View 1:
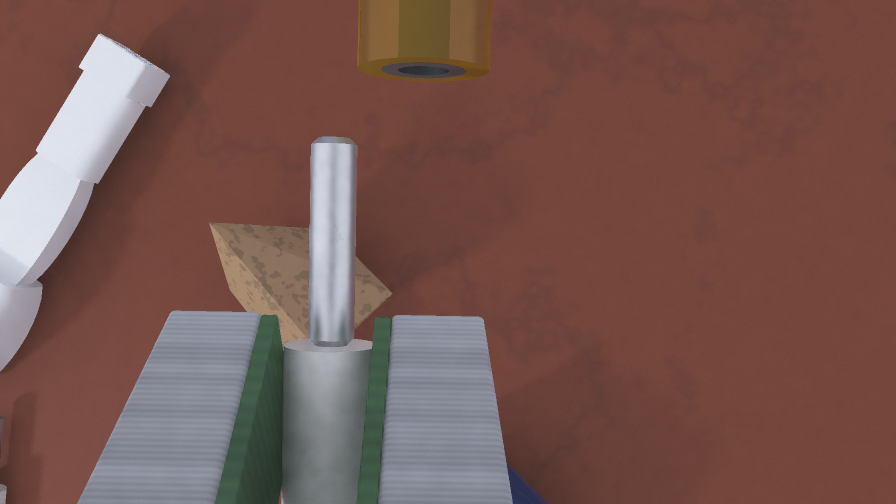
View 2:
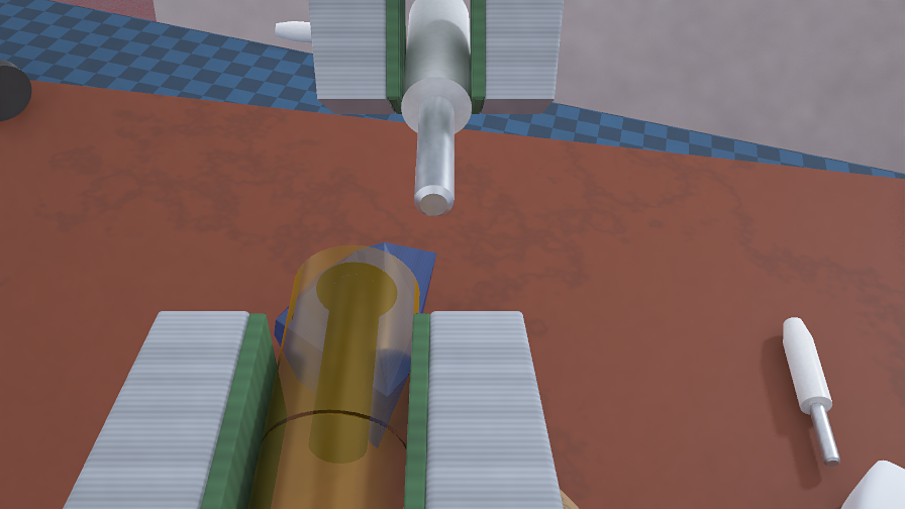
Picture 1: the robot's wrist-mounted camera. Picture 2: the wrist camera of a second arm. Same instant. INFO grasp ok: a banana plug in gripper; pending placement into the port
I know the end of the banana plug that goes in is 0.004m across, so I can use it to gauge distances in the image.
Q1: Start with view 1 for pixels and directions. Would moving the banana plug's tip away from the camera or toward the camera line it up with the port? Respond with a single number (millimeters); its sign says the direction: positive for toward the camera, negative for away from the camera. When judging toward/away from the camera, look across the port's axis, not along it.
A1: -4.8
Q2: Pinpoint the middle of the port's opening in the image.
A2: (423, 70)
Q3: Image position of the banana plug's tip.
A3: (334, 138)
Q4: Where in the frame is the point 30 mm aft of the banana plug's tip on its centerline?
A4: (329, 480)
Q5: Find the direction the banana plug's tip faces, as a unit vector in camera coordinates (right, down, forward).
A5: [0.02, -1.00, -0.04]
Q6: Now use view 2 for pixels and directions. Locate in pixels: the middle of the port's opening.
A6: (356, 292)
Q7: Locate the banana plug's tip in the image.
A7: (433, 204)
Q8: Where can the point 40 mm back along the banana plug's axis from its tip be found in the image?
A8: (438, 22)
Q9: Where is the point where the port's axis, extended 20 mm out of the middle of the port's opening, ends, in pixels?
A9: (371, 171)
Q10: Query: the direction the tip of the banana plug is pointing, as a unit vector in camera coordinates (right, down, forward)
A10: [0.00, 0.66, -0.75]
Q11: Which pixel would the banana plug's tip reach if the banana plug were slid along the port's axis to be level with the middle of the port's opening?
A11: (432, 251)
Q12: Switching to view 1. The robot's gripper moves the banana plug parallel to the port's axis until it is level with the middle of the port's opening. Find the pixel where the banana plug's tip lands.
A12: (335, 57)
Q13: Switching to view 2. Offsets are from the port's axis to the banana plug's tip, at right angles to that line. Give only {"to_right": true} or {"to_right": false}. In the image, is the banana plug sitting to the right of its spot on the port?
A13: {"to_right": true}
